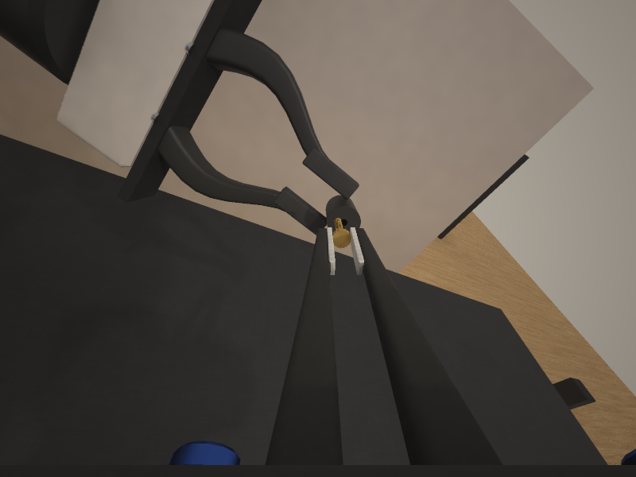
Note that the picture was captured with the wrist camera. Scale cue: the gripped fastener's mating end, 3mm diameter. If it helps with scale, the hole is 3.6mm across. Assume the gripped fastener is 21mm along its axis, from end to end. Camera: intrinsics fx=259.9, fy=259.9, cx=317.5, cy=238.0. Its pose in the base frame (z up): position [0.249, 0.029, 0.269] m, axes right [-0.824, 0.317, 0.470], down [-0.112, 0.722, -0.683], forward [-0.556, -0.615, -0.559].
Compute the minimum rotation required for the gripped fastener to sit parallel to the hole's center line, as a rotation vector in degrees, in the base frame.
[0, 0, 0]

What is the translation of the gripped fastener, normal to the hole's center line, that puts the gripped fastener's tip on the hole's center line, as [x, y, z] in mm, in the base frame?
[-4.6, 3.2, -2.0]

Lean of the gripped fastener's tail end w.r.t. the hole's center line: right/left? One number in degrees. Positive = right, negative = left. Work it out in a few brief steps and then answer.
Tip at (337, 220)
20 mm back along its center line: (341, 238)
If it were straight, that would be at (341, 237)
The difference has a component of 0.1 px left
At about 2.72 px/mm, that's 0.1 / 2.72 = 0.0 mm
Its tail end leans asin(0.0 / 20) = 0° that way
Final answer: 0

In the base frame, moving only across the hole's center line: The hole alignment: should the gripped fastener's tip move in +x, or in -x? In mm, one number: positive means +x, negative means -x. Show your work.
Move right ≈ 2.5 mm, along [-0.71, 0.19, 0.68]
Move away from the camera ≈ 5.4 mm, along [-0.52, 0.50, -0.69]
x: 2.5 × -0.71 + 5.4 × -0.52 = -4.6 mm
Final answer: -4.6

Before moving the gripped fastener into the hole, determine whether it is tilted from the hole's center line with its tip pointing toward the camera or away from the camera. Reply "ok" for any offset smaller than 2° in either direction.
ok

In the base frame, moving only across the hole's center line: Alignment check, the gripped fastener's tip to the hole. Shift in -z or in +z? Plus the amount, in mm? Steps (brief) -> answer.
Move right ≈ 2.5 mm, along [-0.71, 0.19, 0.68]
Move away from the camera ≈ 5.4 mm, along [-0.52, 0.50, -0.69]
z: 2.5 × 0.68 + 5.4 × -0.69 = -2.0 mm
Final answer: -z, 2.0 mm

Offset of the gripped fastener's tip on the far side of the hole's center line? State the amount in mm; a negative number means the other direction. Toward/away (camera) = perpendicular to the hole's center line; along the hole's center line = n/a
-5.4

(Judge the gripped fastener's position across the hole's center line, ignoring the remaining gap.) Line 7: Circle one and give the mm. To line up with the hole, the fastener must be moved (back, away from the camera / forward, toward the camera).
Back, away from the camera, 5.4 mm

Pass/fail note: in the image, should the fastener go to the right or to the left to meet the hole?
To the right

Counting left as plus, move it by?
-2.5 mm

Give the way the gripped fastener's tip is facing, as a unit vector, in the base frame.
[-0.47, -0.84, -0.25]

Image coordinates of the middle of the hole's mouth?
(343, 222)

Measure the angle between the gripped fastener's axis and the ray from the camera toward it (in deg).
19°

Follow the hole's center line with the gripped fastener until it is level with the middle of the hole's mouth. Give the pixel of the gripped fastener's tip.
(336, 213)
